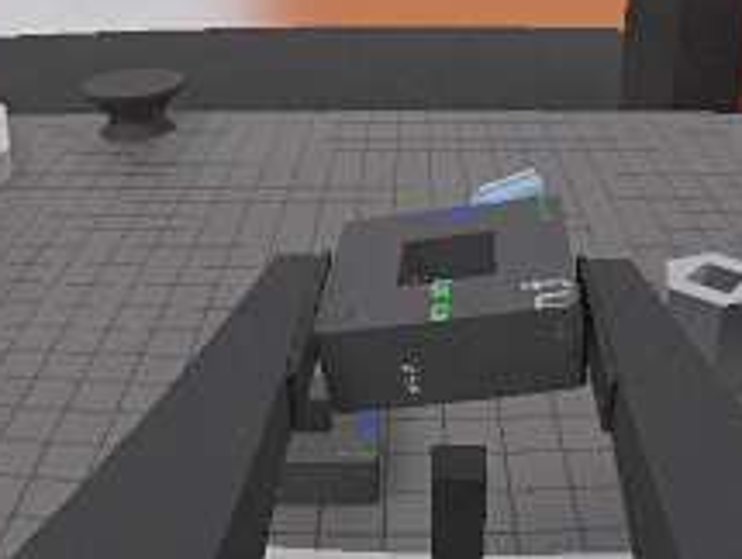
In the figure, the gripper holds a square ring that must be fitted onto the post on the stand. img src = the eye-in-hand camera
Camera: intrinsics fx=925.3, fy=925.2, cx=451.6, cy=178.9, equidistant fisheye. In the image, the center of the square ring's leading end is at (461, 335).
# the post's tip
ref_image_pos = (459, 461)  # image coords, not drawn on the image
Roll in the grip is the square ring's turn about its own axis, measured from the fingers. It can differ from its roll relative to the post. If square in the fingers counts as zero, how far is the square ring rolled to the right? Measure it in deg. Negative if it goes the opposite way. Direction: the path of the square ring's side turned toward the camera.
-1

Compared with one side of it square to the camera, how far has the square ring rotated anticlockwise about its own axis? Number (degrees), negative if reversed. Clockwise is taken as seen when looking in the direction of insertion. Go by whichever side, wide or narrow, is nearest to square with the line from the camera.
-7

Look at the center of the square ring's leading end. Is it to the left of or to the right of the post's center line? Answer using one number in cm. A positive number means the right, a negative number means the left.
0.0

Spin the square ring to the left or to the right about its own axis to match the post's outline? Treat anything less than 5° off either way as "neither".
neither

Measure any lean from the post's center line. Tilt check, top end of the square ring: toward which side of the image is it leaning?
Left

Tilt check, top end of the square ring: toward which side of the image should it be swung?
Right

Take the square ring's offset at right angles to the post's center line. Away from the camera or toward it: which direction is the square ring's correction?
Toward the camera.

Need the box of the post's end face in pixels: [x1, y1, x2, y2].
[430, 444, 487, 479]

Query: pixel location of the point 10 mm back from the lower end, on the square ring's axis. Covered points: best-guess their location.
(450, 275)

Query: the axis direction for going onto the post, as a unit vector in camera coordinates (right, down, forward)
[-0.01, 0.93, 0.37]

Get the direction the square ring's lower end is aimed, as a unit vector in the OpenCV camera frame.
[0.16, 0.92, 0.37]

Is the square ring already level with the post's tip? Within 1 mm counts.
no

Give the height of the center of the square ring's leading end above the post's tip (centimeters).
2.2 cm

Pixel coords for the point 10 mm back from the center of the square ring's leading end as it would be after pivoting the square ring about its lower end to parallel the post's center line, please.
(462, 274)

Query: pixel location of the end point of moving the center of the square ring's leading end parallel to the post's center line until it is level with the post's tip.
(459, 450)
